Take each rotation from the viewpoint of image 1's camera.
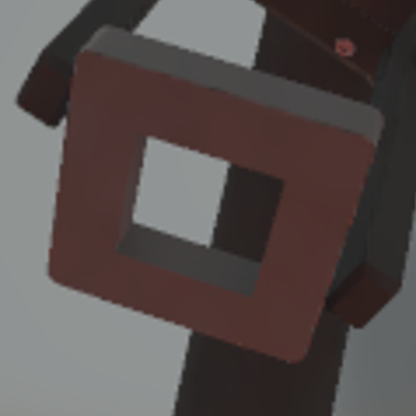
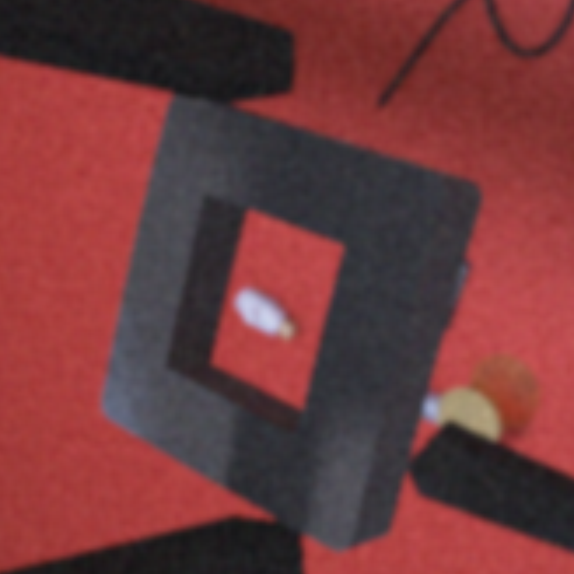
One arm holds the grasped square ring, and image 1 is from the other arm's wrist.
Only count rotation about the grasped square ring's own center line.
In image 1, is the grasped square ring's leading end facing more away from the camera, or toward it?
Toward
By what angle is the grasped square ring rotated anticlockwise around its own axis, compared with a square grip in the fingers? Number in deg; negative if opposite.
19
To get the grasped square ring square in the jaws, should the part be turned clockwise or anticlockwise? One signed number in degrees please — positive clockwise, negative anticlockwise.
19
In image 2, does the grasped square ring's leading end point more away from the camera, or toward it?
Away
